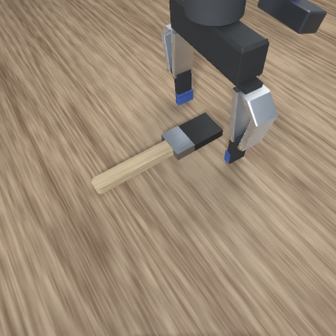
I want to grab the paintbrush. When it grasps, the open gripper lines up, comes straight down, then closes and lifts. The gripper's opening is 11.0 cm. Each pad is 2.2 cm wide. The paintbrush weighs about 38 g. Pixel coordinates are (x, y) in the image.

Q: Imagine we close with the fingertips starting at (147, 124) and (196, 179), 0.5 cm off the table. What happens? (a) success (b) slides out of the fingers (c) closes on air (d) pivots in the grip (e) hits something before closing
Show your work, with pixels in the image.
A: Way in: clear.
The fingers overlap it by 0.8 cm from their tips.
Width at the pads: 3.9 cm
Once gripped, the pads press on it head-on.
Weight: about 38 g
Center of mass: (168, 147), 0.2 cm horizontally from the middle of where it's gripped
The pads can hold that.
Answer: a
